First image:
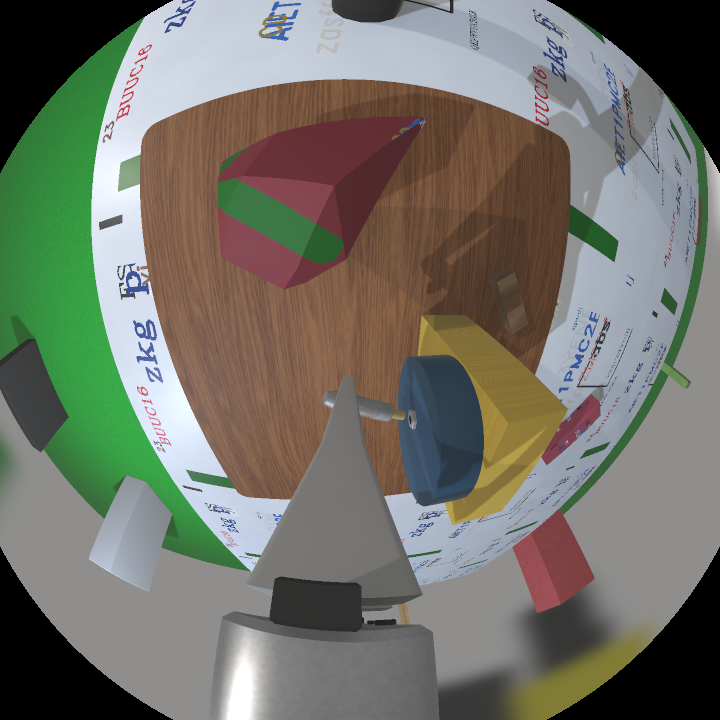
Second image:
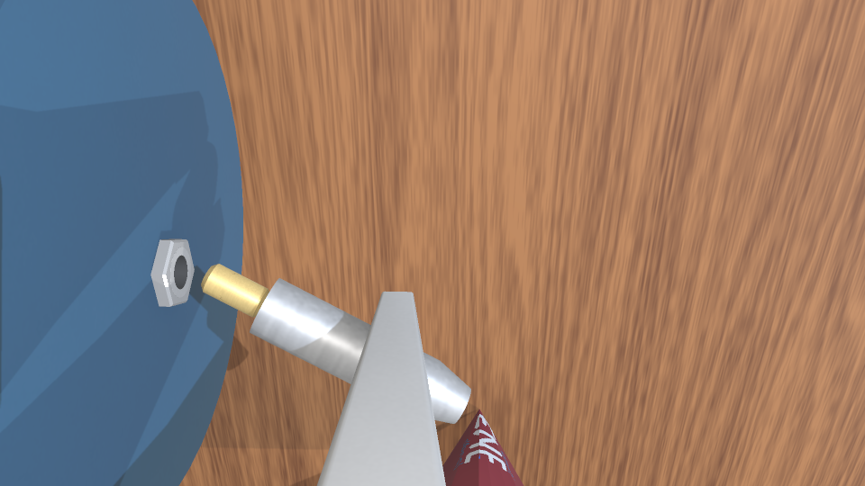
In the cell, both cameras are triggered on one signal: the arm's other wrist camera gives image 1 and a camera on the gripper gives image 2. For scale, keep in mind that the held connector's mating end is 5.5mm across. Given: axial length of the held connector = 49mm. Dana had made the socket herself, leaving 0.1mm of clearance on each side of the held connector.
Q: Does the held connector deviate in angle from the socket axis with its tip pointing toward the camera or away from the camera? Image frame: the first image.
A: away

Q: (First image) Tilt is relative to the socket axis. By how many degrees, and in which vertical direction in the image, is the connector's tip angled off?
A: 14.1° down

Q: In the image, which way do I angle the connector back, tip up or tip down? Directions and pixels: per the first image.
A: Tip up
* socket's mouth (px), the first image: (410, 419)
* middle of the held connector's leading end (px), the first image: (403, 415)
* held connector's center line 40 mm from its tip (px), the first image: (341, 401)
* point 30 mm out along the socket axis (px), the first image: (359, 423)
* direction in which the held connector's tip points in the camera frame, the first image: [0.88, 0.28, 0.38]
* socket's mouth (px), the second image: (180, 272)
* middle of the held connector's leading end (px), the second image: (206, 275)
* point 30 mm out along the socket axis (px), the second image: (358, 277)
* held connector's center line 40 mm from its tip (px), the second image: (414, 381)
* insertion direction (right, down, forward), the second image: [-1.00, -0.03, 0.07]
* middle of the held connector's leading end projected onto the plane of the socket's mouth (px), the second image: (186, 275)
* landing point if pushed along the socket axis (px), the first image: (409, 415)
